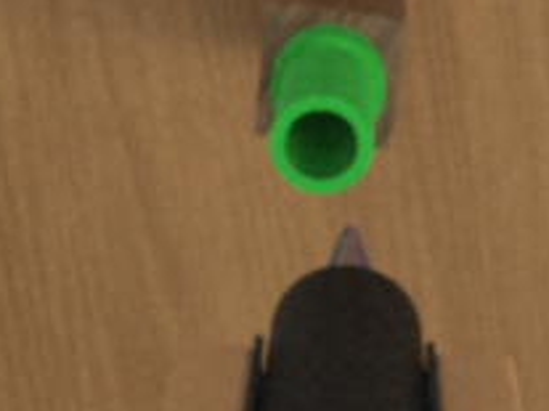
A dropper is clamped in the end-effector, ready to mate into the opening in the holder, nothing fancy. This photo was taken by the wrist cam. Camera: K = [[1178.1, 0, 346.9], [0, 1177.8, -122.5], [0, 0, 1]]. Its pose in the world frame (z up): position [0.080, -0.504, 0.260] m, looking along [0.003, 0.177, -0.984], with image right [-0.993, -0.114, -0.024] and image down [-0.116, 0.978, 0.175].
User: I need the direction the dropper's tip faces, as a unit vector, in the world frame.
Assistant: [0.00, 0.00, -1.00]
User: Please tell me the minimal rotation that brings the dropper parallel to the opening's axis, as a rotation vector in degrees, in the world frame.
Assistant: [0, 0, 0]
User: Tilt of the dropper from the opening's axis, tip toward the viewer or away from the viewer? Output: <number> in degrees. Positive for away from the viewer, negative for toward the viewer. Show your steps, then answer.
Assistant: If it were straight, the dropper would be seen about 27° from end-on
It's seen about 27° from end-on
Its back end leans 27 - 27 = 0°
So: 0
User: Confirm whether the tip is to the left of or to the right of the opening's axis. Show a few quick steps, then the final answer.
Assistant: Tip at (350, 232), opening at (321, 145)
Gap along the axis ≈ 30.1 mm
Pushed straight in, it lands at (354, 145)
Its miss has a component of 33.1 px to the right
Scale that way ≈ 6.13 px/mm
Offset = 33.1 / 6.13 = 5.4 mm
So: right
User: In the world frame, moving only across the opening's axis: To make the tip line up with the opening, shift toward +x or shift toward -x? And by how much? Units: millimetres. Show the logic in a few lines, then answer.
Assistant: Move to the right ≈ -5.4 mm, along [-1.00, -0.04, 0.00]
Move away from the viewer ≈ 0.4 mm, along [-0.04, 1.00, 0.00]
x: -5.4 × -1.0 + 0.4 × -0.04 = 5.4 mm
So: +x, 5.4 mm
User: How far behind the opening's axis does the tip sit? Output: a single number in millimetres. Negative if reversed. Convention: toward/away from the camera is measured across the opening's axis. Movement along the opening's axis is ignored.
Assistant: -0.4
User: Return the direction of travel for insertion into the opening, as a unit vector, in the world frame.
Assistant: [0.00, 0.00, -1.00]
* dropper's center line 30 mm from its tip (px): (345, 357)
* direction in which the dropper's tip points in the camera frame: [0.02, -0.18, 0.98]
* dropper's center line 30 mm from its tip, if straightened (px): (345, 357)
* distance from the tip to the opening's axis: 5.4 mm
